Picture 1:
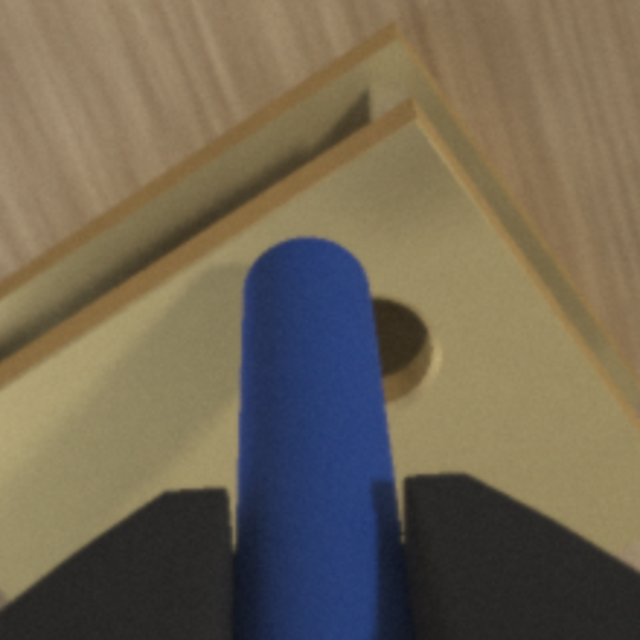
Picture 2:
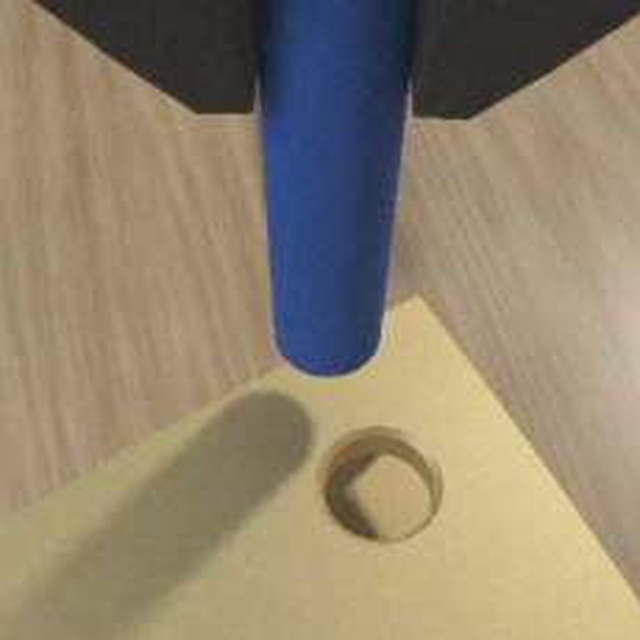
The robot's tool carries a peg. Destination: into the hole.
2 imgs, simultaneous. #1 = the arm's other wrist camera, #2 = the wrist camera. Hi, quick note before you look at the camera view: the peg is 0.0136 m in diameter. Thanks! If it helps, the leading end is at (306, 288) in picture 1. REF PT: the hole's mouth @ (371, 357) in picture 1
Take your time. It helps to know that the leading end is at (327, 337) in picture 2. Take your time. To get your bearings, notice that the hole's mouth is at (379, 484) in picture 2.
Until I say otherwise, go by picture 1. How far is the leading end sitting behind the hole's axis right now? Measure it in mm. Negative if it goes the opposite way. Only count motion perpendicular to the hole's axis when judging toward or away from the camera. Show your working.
Picture 1: leading end at (306, 288), hole at (371, 357)
Picture 2: leading end at (327, 337), hole at (379, 484)
Let g be the gap along the axis, d the offset away from picture 1's camera, and s the offset to the right in picture 1
s ≈ -6.6 mm
In picture 1 it looks -8.3 mm out along the axis: 0.51 g + 0.86 d + 0.03 s = -8.3
In picture 2 it looks 17.6 mm out along the axis: 0.38 g - 0.91 d + 0.18 s = 17.6
Solving: g = 11.1 mm, d = -16.0 mm
Final answer: -16.0

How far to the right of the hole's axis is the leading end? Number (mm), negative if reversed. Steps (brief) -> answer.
Leading end at (306, 288), hole at (371, 357)
Gap along the axis ≈ 11.2 mm
Pushed straight in, it lands at (304, 242)
Its miss has a component of 56.6 px to the left
Scale that way ≈ 8.53 px/mm
Offset = 56.6 / 8.53 = 6.6 mm
Final answer: -6.6

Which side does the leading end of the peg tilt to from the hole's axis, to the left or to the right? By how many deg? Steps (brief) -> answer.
Leading end at (306, 288)
50 mm back along its center line: (320, 573)
If it were straight, that would be at (321, 581)
The difference has a component of 0.1 px to the left
At about 12.66 px/mm, that's 0.1 / 12.66 = 0.0 mm
Its rear end leans asin(0.0 / 50) = 0° that way
Final answer: 0 deg

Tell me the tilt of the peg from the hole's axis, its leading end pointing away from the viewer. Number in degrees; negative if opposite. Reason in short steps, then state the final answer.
If it were straight, the peg would be seen about 28° from end-on
It's seen about 27° from end-on
Its rear end leans 28 - 27 = 1° toward the viewer, so its leading end points away from the viewer
Final answer: +1
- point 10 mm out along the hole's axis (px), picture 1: (376, 401)
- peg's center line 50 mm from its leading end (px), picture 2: (334, 52)
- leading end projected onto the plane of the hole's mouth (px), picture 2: (326, 377)
